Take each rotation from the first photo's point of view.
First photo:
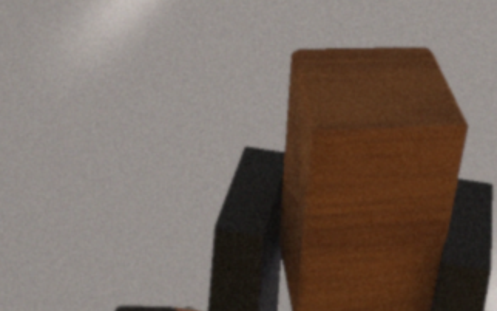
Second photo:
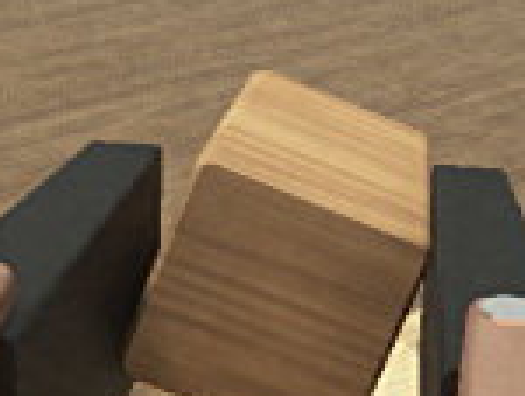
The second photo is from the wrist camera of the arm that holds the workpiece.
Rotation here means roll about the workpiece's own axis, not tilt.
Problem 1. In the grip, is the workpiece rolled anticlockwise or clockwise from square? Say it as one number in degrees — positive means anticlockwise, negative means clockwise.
18
